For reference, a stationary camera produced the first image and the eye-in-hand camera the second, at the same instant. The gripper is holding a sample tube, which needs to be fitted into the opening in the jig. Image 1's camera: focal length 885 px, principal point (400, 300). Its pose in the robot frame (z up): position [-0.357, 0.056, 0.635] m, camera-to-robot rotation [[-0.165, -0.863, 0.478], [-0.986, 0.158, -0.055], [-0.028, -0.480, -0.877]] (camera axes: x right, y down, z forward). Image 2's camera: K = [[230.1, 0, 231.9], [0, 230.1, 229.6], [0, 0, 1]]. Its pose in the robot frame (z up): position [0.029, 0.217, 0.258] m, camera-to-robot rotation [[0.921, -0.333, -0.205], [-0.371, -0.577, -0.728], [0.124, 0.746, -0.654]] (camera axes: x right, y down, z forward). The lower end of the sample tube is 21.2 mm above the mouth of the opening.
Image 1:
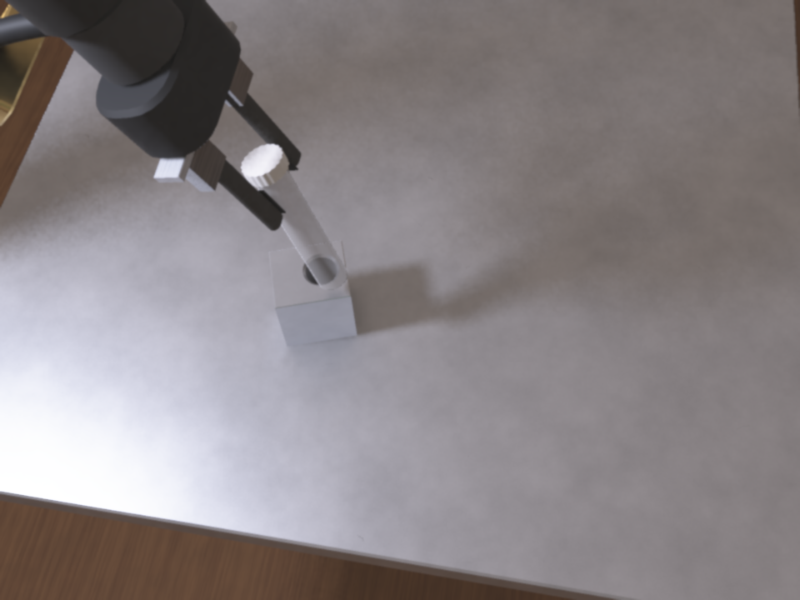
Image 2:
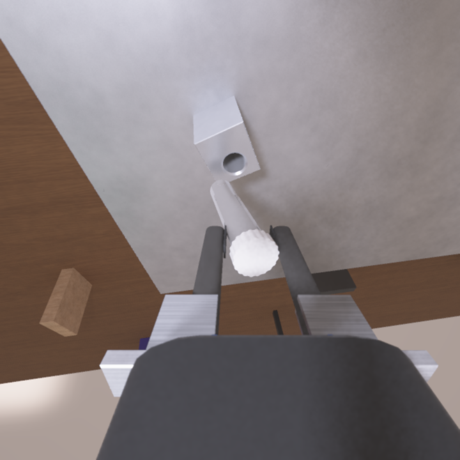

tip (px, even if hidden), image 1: (333, 278)
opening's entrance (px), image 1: (321, 269)
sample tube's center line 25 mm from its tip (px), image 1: (320, 257)
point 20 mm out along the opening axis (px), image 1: (318, 256)
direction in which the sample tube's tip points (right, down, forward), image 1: [0.32, 0.59, 0.74]
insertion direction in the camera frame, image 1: [0.03, 0.48, 0.88]
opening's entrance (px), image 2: (234, 164)
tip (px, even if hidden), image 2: (221, 190)
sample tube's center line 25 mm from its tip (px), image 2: (225, 198)
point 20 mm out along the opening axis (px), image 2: (237, 175)
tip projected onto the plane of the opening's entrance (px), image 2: (219, 178)
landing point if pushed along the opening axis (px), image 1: (336, 292)
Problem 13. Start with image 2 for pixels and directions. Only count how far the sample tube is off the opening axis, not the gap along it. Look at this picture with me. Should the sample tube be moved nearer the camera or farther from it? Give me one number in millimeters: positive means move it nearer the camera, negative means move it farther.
+14.3 mm
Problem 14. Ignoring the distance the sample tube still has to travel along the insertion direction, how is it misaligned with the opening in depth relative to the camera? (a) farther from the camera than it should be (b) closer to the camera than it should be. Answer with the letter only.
a
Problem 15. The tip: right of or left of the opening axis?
left
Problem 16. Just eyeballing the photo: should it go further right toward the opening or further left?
It should go further right.
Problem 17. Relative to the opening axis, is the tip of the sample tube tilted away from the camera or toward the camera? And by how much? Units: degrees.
18° away
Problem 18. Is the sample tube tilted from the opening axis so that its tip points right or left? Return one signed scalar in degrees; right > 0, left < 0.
-8
